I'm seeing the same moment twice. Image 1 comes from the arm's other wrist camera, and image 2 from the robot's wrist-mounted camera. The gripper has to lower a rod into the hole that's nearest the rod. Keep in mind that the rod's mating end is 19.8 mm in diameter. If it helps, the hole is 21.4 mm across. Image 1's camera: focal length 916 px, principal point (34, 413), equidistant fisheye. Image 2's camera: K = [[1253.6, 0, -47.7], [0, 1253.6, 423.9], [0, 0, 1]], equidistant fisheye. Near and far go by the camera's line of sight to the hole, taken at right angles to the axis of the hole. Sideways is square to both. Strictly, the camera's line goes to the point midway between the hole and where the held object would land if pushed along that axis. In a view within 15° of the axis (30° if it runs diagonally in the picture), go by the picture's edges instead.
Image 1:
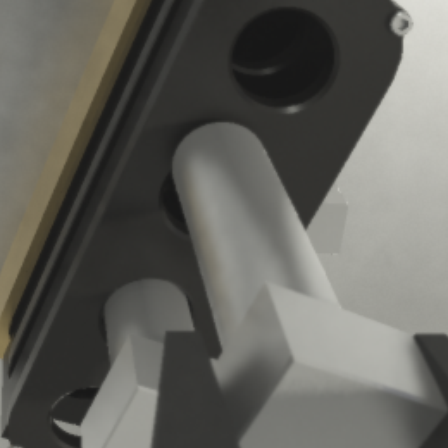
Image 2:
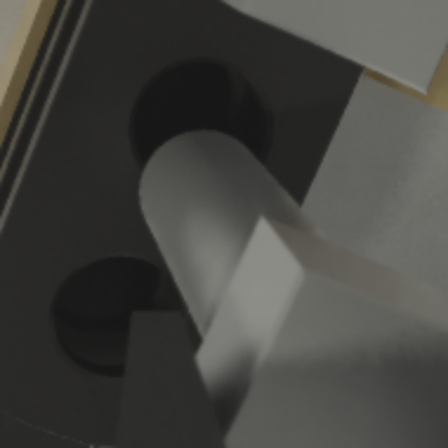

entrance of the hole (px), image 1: (212, 198)
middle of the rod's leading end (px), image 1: (219, 165)
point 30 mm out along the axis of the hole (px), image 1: (238, 275)
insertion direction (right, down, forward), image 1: [-0.01, -0.67, 0.74]
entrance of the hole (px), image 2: (202, 129)
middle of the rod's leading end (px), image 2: (201, 191)
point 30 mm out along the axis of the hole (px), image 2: (244, 180)
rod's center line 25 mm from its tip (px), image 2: (235, 240)
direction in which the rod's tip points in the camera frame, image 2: [0.00, -0.44, 0.90]
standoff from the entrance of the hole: 2.8 mm
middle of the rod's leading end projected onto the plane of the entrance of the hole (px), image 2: (198, 186)
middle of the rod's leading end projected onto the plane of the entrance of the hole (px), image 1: (217, 159)

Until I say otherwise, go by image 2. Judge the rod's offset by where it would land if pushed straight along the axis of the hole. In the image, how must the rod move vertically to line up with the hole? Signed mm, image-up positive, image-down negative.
+9.3 mm

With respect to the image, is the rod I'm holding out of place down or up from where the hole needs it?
down
